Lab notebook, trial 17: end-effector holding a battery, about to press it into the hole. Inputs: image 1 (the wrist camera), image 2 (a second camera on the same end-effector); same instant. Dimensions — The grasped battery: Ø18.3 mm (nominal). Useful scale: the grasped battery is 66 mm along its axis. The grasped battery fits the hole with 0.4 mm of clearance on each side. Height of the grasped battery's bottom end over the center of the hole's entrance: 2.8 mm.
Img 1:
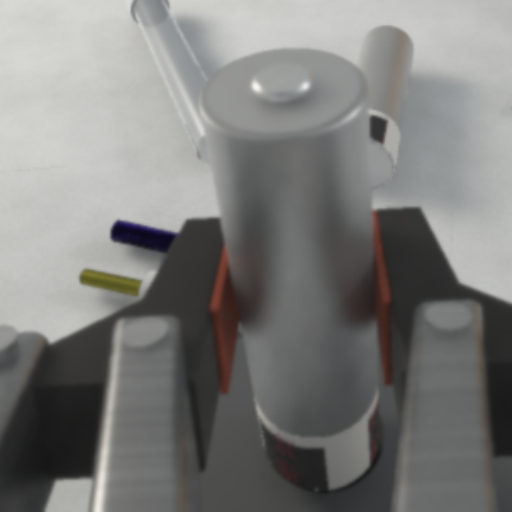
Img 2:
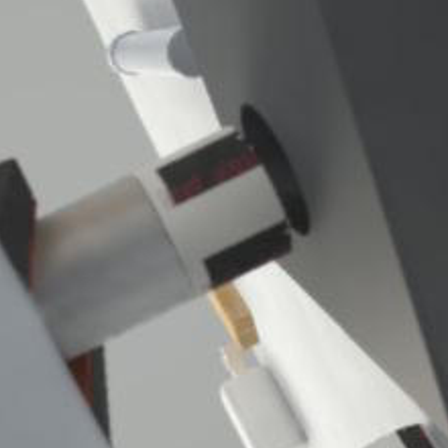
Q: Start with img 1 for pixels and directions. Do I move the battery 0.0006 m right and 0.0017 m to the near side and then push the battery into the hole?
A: Not yet. That move goes the wrong way. Move the battery 0.0006 m right and 0.0017 m to the far side. Then slide it straight in.
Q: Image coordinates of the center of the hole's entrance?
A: (325, 433)
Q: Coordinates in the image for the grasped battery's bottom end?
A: (321, 434)
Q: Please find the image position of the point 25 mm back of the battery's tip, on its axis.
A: (310, 330)
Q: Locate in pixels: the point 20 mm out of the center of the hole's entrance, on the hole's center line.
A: (319, 355)
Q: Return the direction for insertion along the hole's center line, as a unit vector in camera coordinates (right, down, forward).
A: [0.04, 0.83, 0.56]
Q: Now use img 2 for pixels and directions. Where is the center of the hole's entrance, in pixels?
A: (273, 170)
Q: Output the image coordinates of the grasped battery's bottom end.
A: (260, 188)
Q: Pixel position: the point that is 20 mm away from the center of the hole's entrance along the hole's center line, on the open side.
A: (134, 235)
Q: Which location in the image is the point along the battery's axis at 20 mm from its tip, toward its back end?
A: (120, 256)
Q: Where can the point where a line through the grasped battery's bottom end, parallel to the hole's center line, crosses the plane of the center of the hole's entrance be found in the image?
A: (280, 179)
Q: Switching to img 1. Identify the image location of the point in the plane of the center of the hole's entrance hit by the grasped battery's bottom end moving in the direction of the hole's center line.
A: (322, 444)
